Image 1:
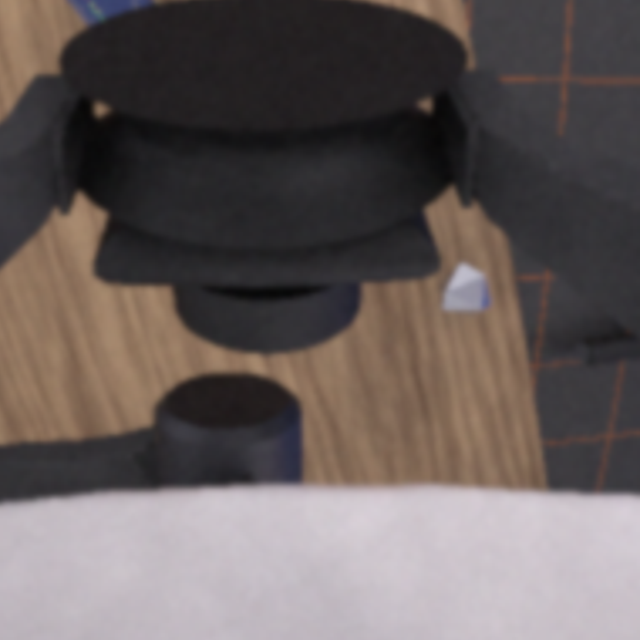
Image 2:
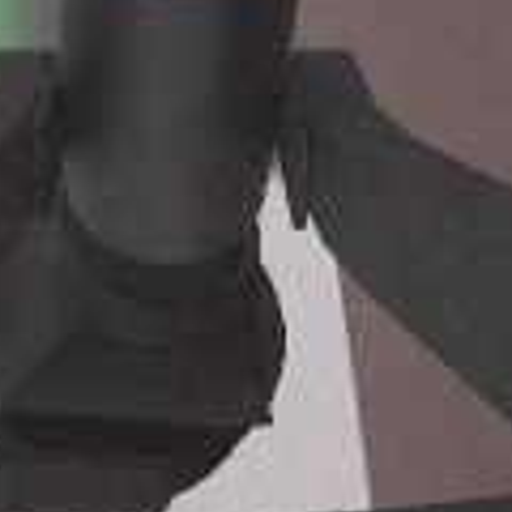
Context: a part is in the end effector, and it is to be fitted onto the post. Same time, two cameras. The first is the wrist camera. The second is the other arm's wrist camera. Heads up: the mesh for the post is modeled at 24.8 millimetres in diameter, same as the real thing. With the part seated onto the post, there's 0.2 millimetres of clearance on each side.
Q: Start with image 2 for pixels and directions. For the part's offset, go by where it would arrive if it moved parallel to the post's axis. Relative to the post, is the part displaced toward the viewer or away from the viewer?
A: Away from the viewer
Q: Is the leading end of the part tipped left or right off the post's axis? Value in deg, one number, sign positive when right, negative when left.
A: +13
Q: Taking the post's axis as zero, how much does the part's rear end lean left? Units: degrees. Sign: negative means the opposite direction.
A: +13
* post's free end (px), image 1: [227, 398]
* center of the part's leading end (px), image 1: [267, 297]
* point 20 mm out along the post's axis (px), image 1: [221, 289]
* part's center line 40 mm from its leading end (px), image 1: [263, 62]
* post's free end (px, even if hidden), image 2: [166, 188]
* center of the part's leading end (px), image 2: [161, 221]
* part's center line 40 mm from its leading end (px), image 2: [101, 347]
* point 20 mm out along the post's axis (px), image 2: [161, 271]
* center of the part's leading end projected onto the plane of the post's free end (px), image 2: [165, 142]
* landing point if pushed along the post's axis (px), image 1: [270, 397]
